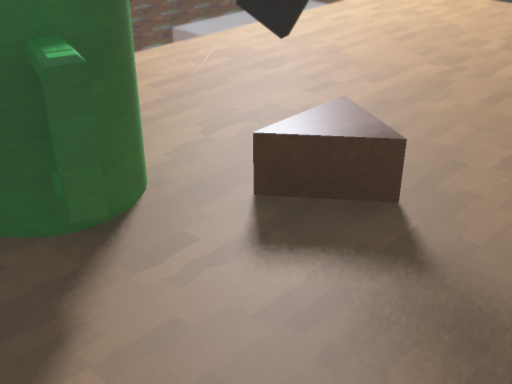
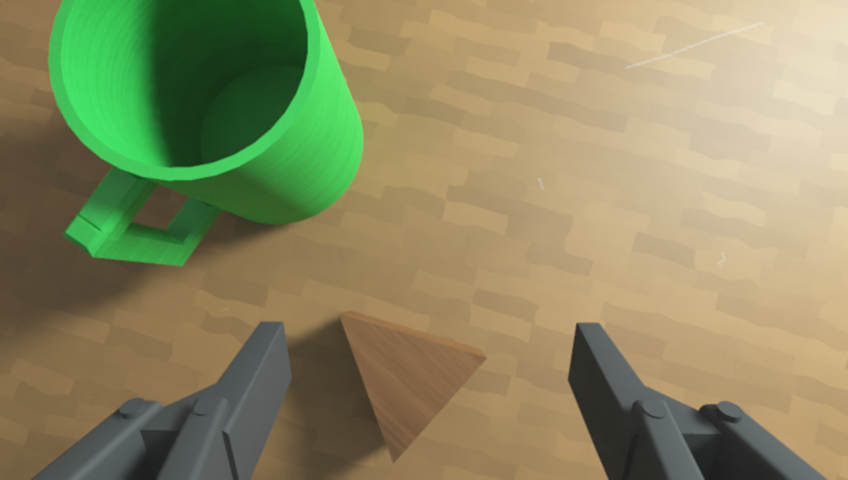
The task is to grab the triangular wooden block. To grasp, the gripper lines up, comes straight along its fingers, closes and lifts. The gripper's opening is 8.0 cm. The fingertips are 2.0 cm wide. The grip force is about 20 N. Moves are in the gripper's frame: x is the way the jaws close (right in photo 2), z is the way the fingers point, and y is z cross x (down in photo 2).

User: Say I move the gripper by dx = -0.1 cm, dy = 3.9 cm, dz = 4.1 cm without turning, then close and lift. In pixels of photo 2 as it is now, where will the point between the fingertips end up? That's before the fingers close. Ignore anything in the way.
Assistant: [426, 369]

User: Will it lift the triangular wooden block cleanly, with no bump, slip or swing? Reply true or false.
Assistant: true

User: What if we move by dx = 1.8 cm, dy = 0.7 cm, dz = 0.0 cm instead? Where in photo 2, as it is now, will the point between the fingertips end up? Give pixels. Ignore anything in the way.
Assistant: [491, 372]

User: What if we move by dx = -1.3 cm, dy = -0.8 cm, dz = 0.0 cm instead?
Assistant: [381, 329]

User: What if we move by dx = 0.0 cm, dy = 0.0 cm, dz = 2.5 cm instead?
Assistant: [429, 306]

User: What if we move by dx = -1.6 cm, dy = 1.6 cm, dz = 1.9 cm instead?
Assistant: [380, 355]

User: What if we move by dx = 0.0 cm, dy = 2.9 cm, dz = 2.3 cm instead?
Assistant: [429, 378]

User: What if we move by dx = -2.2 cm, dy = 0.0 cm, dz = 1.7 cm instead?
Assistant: [358, 318]

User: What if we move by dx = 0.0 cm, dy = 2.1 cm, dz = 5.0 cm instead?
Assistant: [429, 316]
